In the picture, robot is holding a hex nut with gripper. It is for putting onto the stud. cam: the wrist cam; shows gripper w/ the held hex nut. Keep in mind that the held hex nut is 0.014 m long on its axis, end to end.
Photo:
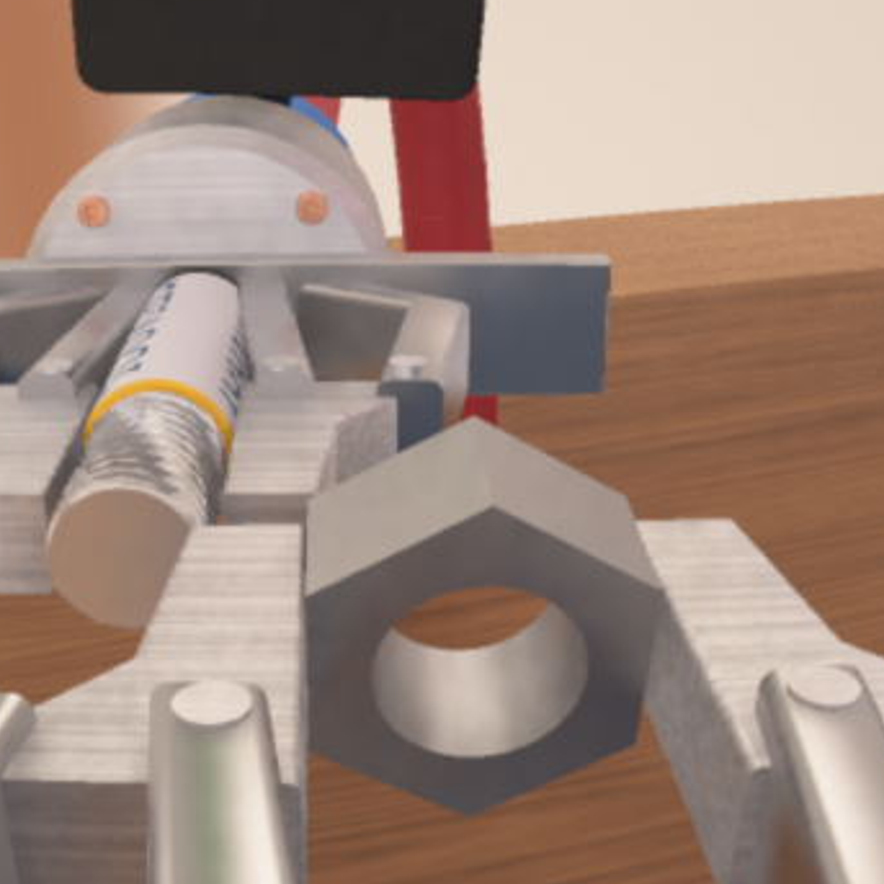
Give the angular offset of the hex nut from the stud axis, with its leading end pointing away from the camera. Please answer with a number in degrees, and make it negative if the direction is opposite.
-7
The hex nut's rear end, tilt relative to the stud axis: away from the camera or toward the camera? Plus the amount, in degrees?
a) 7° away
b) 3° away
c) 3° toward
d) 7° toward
a
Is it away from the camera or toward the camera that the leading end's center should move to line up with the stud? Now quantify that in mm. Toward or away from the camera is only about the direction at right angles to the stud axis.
Away, 6.9 mm
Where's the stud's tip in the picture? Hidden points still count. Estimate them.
(124, 559)
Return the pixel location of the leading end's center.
(464, 573)
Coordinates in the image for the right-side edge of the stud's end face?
(201, 564)
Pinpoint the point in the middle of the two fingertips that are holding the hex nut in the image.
(466, 584)
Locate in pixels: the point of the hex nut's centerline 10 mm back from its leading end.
(475, 646)
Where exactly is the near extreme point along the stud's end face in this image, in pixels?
(124, 488)
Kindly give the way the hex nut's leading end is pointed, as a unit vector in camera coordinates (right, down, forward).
[-0.01, -0.48, 0.88]
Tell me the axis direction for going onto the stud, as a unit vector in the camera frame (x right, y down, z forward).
[-0.01, -0.36, 0.93]
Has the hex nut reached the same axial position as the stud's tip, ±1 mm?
No
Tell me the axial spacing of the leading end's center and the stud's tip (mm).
12.4 mm
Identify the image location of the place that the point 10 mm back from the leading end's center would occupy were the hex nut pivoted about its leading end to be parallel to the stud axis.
(477, 632)
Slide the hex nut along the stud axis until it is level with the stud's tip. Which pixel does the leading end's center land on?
(450, 511)
